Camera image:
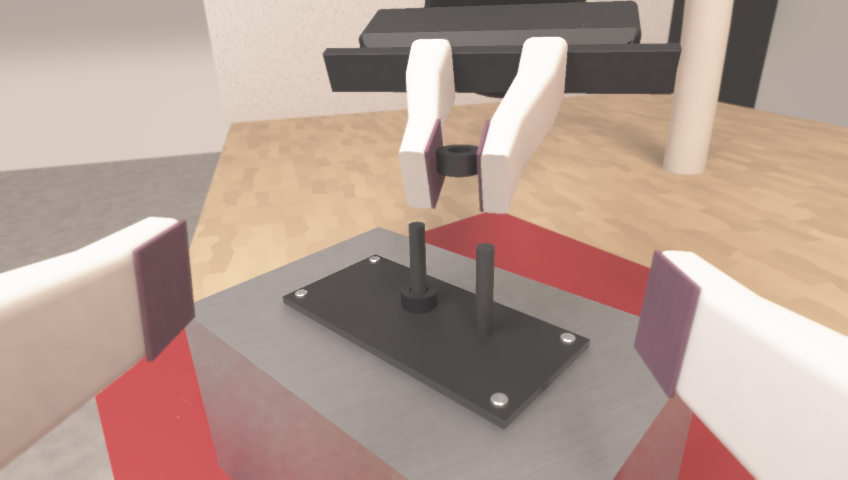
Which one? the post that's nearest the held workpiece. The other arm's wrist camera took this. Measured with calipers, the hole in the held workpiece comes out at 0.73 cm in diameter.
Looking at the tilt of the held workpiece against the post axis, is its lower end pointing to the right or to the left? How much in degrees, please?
0°

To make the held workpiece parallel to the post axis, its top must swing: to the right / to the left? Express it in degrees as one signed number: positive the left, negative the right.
0

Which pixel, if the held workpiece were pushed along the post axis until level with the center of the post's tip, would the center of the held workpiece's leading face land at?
[459, 246]

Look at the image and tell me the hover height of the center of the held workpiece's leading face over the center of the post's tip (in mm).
26

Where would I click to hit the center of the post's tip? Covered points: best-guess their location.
[485, 246]

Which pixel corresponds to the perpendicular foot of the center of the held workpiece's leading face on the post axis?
[487, 171]

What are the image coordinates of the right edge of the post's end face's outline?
[494, 247]

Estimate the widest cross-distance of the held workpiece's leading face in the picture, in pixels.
46

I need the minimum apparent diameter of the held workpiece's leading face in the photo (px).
13

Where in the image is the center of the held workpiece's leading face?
[459, 170]

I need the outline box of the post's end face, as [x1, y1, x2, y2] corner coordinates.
[476, 243, 494, 250]

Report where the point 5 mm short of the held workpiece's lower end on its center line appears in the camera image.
[459, 155]

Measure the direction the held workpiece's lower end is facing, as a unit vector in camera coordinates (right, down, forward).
[0.03, 0.92, 0.40]

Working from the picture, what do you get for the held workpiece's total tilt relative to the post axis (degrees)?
0
